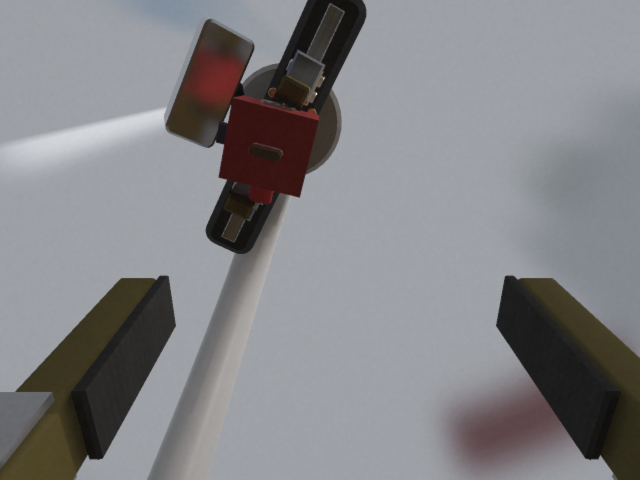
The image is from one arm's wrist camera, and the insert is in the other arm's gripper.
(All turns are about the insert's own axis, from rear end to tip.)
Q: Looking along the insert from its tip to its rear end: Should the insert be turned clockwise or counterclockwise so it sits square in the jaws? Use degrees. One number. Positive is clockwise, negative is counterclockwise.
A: 13
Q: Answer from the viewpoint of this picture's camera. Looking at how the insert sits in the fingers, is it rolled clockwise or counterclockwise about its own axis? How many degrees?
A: 13 degrees counterclockwise
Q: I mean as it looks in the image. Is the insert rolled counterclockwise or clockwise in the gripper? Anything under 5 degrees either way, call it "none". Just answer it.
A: Counterclockwise
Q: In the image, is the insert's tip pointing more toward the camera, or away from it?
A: Toward
